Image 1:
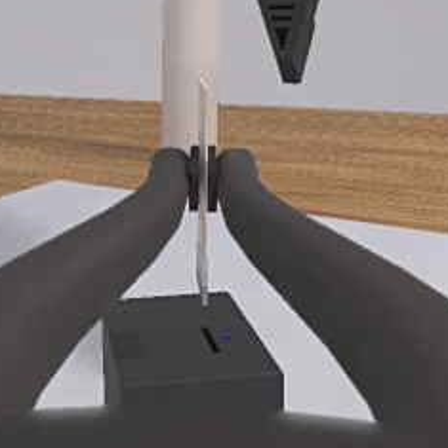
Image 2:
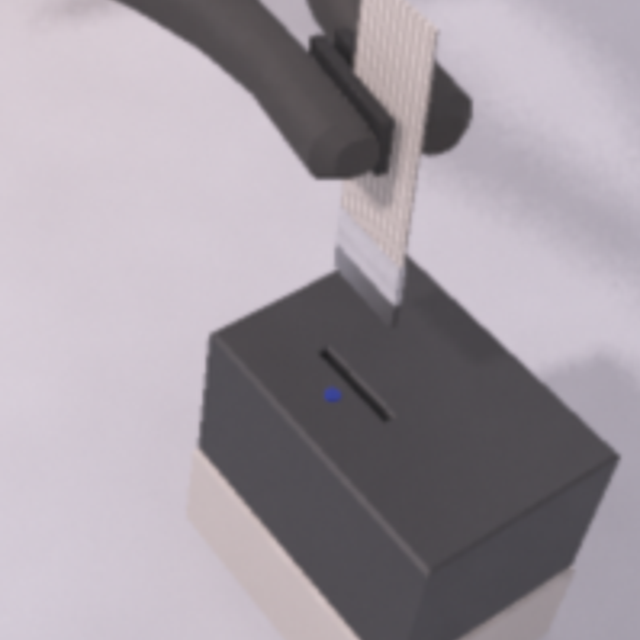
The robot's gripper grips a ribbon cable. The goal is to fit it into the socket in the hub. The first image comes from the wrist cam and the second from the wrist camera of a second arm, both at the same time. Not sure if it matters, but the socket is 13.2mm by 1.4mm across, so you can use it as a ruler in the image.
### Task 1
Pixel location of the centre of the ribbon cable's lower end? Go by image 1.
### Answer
(201, 291)
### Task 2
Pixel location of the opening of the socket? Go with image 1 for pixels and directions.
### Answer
(209, 338)
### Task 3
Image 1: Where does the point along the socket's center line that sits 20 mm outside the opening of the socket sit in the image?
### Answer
(208, 247)
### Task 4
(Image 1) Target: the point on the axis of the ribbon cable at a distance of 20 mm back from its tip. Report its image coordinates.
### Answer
(202, 198)
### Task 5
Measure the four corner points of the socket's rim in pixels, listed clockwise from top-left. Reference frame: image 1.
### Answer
(200, 326), (206, 325), (220, 351), (213, 352)
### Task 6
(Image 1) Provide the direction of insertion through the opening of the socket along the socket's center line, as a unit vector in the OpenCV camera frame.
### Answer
[0.03, 0.99, 0.16]
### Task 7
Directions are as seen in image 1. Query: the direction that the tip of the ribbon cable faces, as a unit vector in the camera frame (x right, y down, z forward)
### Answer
[0.01, 0.97, 0.24]
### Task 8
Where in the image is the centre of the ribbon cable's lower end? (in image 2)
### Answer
(364, 295)
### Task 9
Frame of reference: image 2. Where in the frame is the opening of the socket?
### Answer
(355, 383)
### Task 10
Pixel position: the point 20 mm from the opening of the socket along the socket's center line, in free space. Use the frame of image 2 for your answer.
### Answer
(378, 277)
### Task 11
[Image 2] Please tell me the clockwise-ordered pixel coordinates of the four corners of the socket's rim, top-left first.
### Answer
(319, 351), (327, 347), (393, 416), (385, 420)
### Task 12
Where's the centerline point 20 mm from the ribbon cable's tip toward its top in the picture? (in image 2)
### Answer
(379, 170)
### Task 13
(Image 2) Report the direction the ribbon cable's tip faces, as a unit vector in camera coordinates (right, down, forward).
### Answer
[0.01, 0.72, 0.69]
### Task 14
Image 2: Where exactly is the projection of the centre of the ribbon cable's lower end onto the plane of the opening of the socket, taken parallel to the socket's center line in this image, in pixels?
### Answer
(351, 356)
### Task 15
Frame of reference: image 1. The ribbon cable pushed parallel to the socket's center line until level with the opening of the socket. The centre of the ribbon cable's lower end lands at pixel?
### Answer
(202, 346)
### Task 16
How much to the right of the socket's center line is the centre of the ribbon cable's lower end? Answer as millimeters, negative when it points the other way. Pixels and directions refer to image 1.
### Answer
-1.5
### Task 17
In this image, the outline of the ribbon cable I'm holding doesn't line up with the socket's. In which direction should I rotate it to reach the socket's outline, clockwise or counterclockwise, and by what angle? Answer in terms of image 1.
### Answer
Counterclockwise, 6°.
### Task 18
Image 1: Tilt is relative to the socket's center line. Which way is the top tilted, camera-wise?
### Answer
Toward the camera.
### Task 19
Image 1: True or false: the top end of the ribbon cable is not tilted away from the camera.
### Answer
True
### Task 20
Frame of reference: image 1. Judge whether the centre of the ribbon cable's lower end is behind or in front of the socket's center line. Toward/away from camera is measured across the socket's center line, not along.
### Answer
In front
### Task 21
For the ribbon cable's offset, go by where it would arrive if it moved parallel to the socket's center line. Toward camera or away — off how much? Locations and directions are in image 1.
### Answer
4.1 mm toward the camera.
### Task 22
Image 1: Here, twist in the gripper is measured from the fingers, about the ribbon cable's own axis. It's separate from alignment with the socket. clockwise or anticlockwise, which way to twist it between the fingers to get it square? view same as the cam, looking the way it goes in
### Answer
clockwise
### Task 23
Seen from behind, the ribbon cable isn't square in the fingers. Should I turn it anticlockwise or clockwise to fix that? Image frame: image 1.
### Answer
clockwise
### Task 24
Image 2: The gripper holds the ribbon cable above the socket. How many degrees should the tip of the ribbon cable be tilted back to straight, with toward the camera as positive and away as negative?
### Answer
-3°
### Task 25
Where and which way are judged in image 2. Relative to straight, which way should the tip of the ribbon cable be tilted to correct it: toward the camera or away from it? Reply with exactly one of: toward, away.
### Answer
away
